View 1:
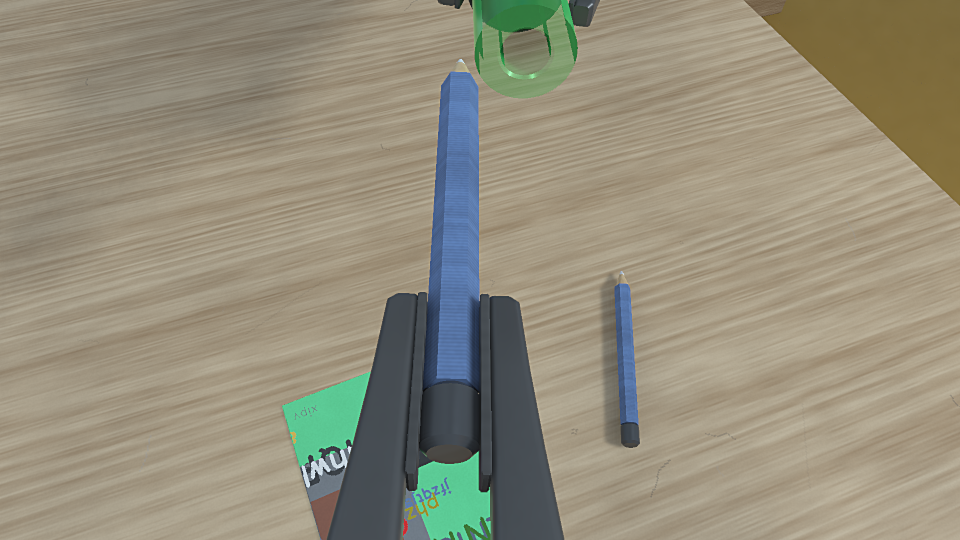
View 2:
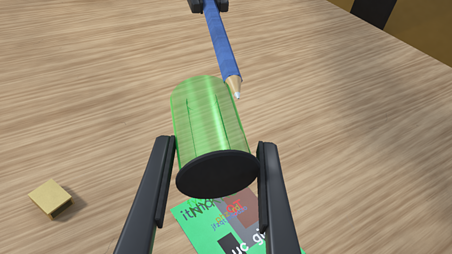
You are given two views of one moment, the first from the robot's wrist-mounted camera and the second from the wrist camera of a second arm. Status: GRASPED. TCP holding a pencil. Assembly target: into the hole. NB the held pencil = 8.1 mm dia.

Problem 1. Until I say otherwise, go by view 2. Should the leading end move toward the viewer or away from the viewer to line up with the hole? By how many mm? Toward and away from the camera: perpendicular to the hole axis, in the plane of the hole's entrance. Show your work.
View 2: leading end at (238, 98), hole at (201, 99)
View 1: leading end at (460, 60), hole at (526, 54)
Let g be the gap along the axis, d the offset away from view 2's camera, and s the offset to the right in view 2
s ≈ 13.7 mm
In view 2 it looks -2.9 mm out along the axis: 0.71 g - 0.7 d + 0.06 s = -2.9
In view 1 it looks -1.1 mm out along the axis: 0.51 g + 0.76 d - 0.39 s = -1.1
Solving: g = 0.2 mm, d = 5.5 mm
Final answer: 5.5 mm toward

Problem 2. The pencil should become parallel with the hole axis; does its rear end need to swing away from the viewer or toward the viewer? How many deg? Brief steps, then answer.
Leading end at (238, 98)
50 mm back along its center line: (216, 28)
If it were straight, that would be at (214, 27)
The difference has a component of 1.8 px away from the viewer
At about 1.78 px/mm, that's 1.8 / 1.78 = 1.0 mm
Its rear end leans asin(1.0 / 50) = 1° that way, so its leading end points toward the viewer
Final answer: 1° toward
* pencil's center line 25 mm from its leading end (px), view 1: (458, 129)
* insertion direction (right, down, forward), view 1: [-0.03, -0.76, 0.65]
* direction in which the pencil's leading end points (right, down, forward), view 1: [0.00, -0.77, 0.64]
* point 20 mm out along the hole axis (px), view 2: (193, 65)
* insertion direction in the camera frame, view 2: [0.21, 0.76, -0.62]
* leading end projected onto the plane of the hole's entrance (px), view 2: (238, 98)
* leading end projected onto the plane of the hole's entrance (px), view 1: (460, 60)
